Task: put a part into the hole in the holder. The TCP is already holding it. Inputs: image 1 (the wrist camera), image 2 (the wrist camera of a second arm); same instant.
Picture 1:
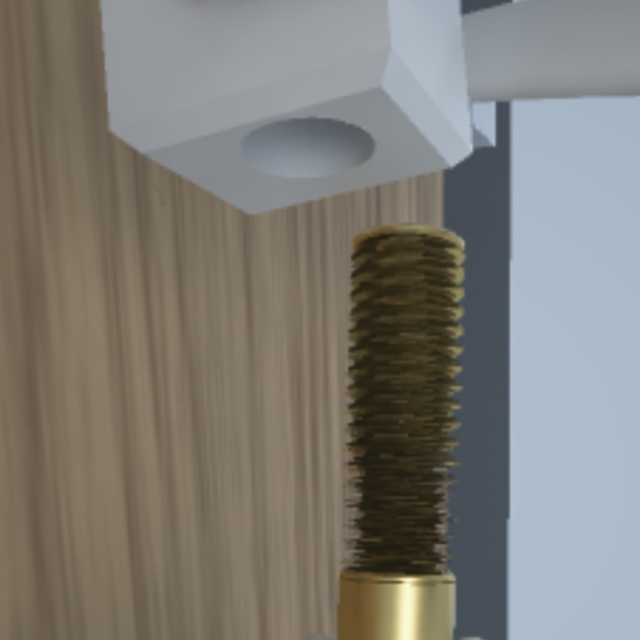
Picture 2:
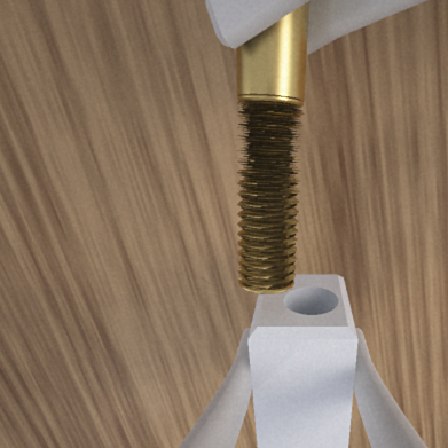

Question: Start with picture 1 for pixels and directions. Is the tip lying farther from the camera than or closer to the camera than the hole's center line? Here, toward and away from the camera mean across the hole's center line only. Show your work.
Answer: Picture 1: tip at [408, 242], hole at [307, 150]
Picture 2: tip at [266, 283], hole at [311, 299]
Let g be the gap along the axis, d the offset away from picture 1's camera, and s the offset to the right in picture 1
s ≈ 12.2 mm
In picture 1 it looks 12.3 mm out along the axis: 0.91 g + 0.41 d - 0.02 s = 12.3
In picture 2 it looks -12.4 mm across the axis (right is positive): -0.93 d - 0.36 s = -12.4
Solving: g = 9.9 mm, d = 8.6 mm
=> farther
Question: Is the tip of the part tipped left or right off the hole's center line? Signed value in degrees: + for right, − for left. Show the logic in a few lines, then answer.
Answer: Tip at [408, 242]
50 mm back along its center line: [395, 609]
If it were straight, that would be at [439, 607]
The difference has a component of 44.1 px left
At about 7.49 px/mm, that's 44.1 / 7.49 = 5.9 mm
Its back end leans asin(5.9 / 50) = 7° that way, so its tip points right
=> 7
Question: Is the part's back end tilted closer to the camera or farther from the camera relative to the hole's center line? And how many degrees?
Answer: 1 degree closer
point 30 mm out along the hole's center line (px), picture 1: [326, 384]
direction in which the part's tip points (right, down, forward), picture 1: [0.03, -1.00, 0.06]
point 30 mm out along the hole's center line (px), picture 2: [312, 205]
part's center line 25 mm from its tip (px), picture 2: [268, 192]
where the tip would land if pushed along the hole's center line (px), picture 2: [268, 313]
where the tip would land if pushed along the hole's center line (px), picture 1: [402, 171]
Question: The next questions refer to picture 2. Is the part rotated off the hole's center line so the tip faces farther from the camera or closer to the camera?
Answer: closer
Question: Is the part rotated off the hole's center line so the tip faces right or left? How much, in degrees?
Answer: 4 degrees left
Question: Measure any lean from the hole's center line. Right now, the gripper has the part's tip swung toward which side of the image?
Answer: Left
